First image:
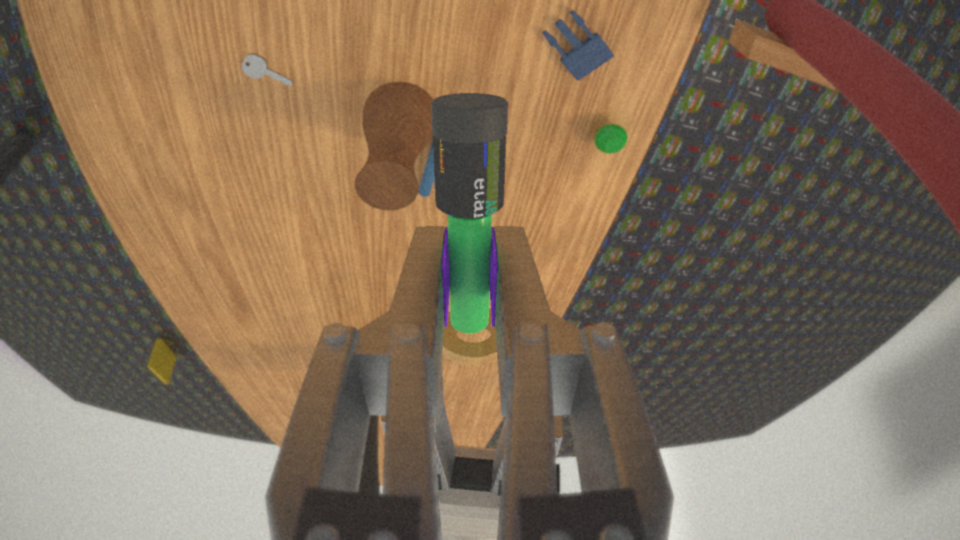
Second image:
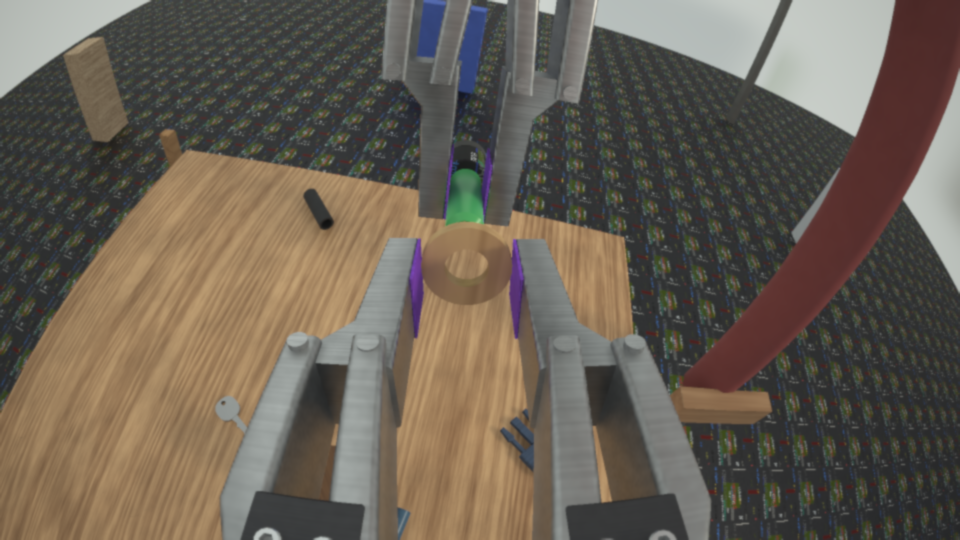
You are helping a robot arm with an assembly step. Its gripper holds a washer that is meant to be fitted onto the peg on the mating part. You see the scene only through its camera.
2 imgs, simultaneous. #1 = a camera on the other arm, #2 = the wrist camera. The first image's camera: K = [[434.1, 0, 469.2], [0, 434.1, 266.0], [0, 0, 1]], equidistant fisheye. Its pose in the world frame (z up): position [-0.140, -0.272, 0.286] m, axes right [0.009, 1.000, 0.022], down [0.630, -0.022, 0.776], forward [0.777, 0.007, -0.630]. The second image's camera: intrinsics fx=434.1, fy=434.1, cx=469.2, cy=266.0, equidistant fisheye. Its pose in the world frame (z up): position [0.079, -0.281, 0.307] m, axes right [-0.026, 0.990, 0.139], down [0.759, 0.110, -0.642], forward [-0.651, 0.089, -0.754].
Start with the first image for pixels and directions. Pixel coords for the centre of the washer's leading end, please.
(473, 329)
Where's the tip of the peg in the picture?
(469, 325)
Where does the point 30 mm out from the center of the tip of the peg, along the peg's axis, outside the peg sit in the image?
(469, 384)
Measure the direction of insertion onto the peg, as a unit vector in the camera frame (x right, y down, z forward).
[0.00, -0.83, -0.56]
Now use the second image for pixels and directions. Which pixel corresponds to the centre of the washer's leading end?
(466, 261)
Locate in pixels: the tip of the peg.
(464, 232)
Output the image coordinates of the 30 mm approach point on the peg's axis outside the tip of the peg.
(463, 288)
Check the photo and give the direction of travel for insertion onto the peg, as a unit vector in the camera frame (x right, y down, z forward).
[0.00, -0.53, 0.85]
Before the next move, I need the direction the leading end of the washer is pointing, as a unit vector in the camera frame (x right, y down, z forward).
[0.00, -0.53, 0.85]
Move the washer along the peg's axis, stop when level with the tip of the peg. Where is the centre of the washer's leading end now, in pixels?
(466, 249)
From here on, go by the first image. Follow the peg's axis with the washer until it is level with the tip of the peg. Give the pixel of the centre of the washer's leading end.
(473, 313)
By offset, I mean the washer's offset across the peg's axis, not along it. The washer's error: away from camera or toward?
Away from the camera.
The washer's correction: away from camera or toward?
Toward the camera.
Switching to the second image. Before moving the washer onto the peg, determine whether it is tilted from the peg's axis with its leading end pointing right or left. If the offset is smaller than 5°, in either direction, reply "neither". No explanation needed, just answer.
neither
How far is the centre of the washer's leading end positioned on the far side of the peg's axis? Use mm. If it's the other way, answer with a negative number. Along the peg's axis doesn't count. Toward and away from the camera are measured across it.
6.0
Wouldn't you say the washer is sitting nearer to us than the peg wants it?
No
